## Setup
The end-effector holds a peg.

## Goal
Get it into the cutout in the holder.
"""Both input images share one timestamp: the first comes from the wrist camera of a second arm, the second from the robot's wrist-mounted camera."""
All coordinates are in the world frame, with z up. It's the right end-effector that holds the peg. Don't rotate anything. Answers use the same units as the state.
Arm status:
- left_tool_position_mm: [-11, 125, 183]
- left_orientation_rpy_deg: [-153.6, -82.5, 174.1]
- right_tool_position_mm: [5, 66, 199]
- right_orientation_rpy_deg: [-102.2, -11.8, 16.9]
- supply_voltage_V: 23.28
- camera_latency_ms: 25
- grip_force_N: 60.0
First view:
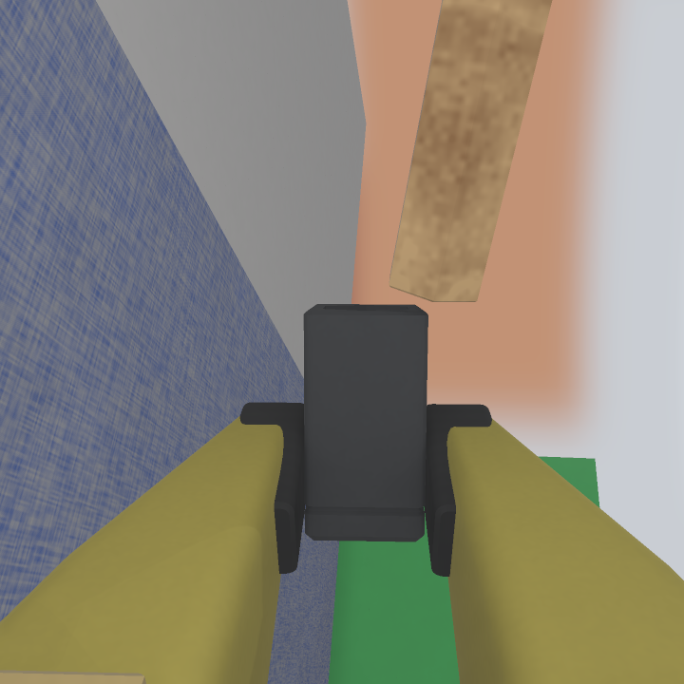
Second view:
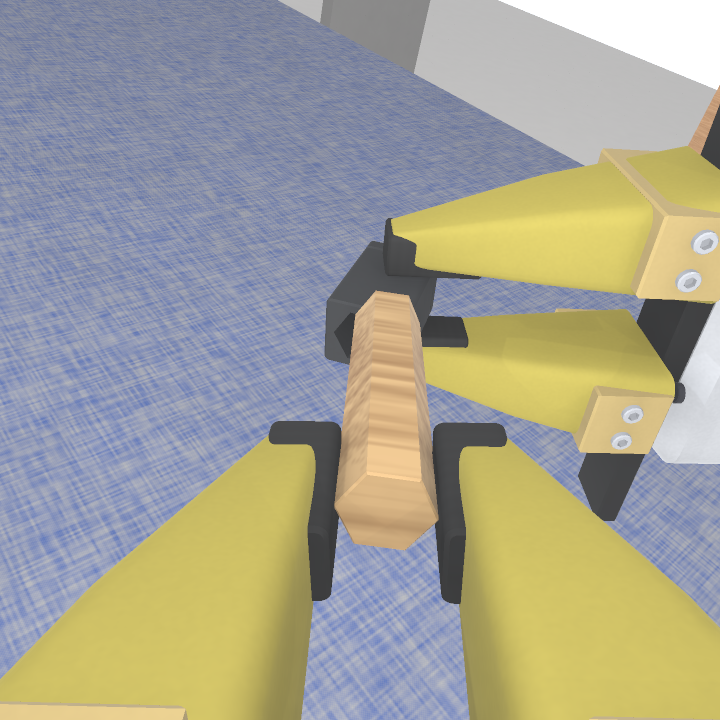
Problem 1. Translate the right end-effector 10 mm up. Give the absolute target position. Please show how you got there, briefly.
Now at [5, 66, 199]
Move by [0, 0, 10]
x: 5 + 0 = 5
y: 66 + 0 = 66
z: 199 + 10 = 209
So: [5, 66, 209]
